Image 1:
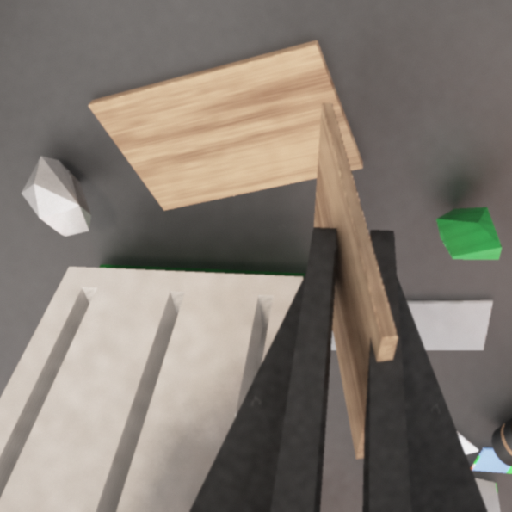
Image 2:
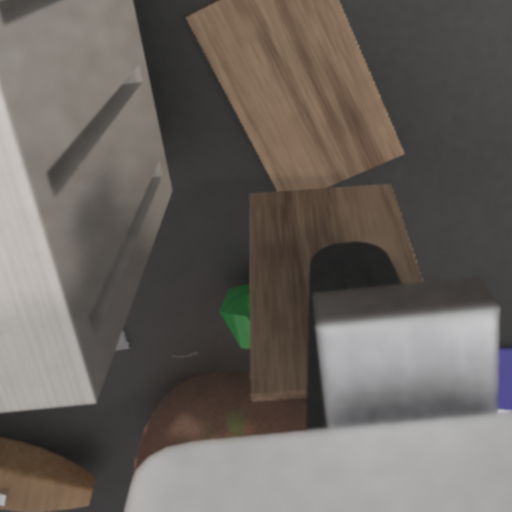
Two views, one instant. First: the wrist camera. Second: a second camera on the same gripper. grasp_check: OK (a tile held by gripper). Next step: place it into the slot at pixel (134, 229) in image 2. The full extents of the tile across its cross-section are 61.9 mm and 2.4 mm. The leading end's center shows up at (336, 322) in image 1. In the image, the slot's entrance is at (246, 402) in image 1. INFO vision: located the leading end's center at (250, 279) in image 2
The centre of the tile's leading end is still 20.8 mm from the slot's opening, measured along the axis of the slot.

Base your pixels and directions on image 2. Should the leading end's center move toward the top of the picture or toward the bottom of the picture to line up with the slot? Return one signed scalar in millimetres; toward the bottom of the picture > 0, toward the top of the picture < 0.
-13
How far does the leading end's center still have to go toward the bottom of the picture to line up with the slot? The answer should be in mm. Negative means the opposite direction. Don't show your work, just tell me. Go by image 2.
-13
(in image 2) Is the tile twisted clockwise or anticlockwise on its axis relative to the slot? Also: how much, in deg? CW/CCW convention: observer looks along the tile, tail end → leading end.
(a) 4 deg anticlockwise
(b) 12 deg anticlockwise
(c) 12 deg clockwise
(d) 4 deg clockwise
b
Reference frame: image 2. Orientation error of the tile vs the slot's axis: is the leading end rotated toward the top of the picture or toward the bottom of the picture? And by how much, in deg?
Up, 2 deg
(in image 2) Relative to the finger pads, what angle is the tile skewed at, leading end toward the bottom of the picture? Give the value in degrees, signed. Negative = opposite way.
-3
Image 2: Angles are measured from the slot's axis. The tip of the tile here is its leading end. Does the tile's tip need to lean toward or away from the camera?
It needs to lean away from the camera.
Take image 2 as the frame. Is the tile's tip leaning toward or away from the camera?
It's leaning toward the camera.
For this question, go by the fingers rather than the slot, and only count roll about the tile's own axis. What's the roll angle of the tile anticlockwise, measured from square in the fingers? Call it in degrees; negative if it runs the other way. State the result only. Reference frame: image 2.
12
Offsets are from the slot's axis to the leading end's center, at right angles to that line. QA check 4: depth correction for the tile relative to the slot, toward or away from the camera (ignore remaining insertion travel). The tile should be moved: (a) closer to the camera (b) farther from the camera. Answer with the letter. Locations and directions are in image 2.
a
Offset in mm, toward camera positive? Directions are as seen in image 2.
-19 mm
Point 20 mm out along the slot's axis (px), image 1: (237, 356)
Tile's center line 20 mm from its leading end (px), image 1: (343, 263)
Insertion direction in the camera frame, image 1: [-0.03, 0.74, 0.68]
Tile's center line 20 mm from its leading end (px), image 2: (336, 273)
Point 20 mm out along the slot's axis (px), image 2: (230, 218)
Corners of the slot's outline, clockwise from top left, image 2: (159, 160), (162, 175), (94, 338), (88, 317)
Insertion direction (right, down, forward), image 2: [-0.99, 0.11, 0.05]
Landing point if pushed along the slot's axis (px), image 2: (161, 288)
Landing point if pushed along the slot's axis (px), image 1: (335, 370)
